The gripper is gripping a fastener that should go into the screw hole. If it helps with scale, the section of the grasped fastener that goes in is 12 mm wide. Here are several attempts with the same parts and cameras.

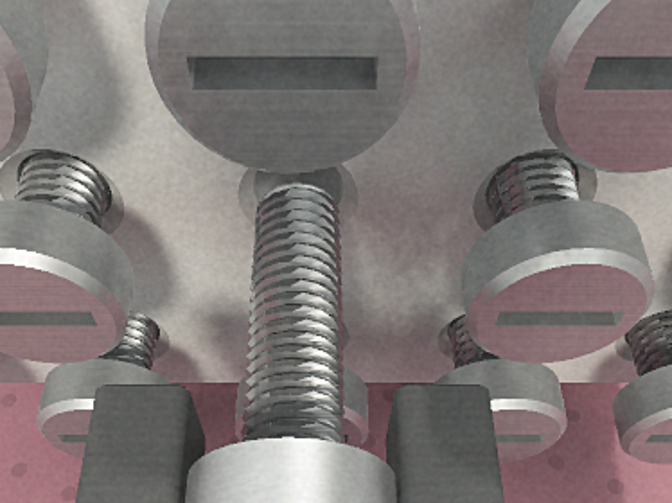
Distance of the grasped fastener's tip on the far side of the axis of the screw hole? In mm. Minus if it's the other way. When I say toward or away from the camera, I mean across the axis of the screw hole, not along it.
0
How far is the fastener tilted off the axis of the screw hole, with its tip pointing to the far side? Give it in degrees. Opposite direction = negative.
0
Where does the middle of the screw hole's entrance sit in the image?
[298, 198]

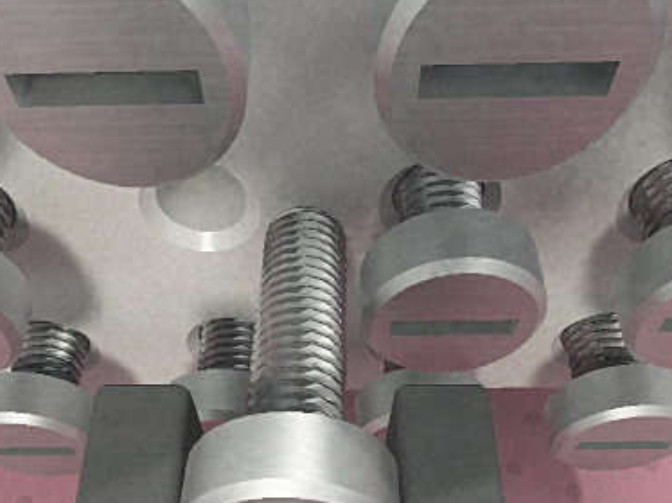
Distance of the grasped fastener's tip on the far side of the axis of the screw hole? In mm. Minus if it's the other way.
3
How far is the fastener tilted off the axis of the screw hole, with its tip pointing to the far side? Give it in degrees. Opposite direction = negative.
9
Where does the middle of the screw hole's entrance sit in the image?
[200, 209]

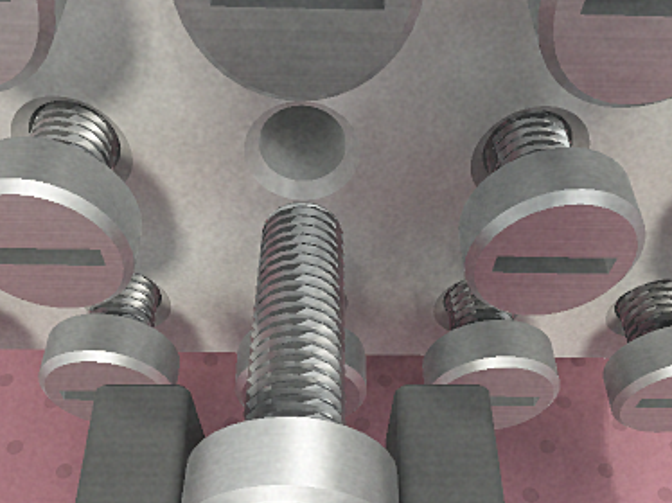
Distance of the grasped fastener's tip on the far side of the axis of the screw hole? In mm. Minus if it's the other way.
5
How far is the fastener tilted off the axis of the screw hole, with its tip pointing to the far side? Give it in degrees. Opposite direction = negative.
5
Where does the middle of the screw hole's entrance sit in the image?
[302, 154]

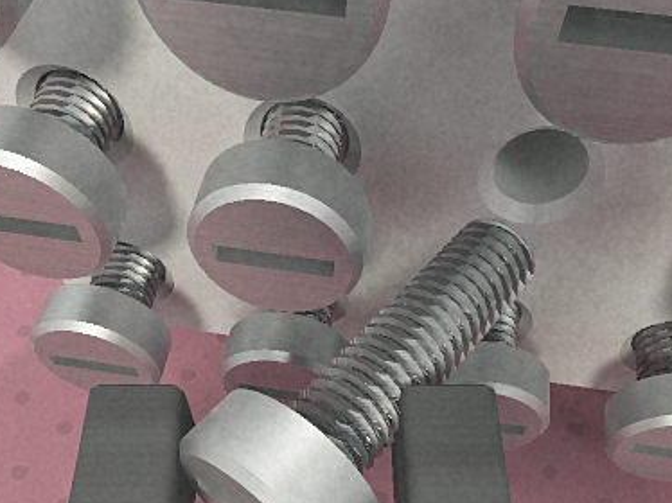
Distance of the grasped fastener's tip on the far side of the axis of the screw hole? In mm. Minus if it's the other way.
2
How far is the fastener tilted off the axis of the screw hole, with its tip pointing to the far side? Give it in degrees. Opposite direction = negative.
8
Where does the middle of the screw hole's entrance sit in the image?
[539, 178]

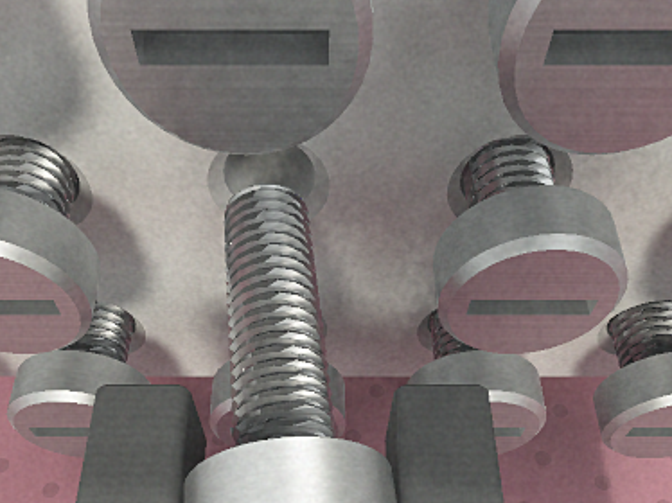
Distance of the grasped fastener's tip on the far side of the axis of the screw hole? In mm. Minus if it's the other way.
2
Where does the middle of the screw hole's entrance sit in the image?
[268, 186]

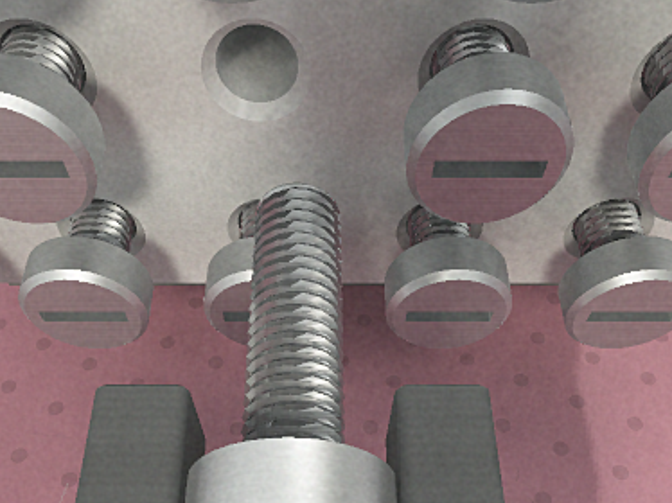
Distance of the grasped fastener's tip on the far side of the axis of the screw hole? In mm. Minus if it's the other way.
2
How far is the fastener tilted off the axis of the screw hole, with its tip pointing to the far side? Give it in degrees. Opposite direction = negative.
0
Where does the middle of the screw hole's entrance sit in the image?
[256, 73]

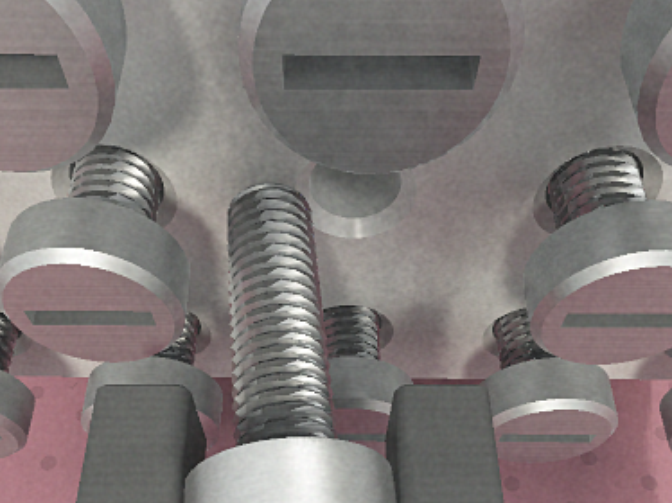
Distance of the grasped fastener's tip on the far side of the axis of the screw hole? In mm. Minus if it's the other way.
2
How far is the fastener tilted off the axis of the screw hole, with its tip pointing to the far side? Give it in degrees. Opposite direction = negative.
1
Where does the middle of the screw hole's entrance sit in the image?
[355, 195]

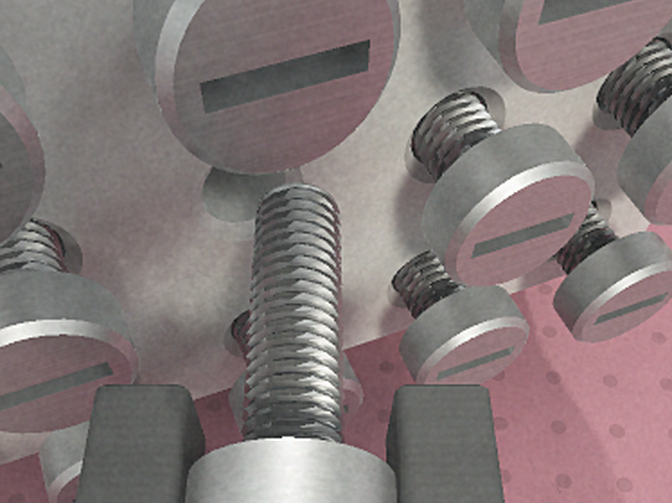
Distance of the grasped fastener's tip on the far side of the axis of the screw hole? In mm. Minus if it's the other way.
0
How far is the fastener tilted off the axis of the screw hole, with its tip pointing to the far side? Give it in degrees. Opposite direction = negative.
7
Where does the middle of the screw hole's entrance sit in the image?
[248, 197]
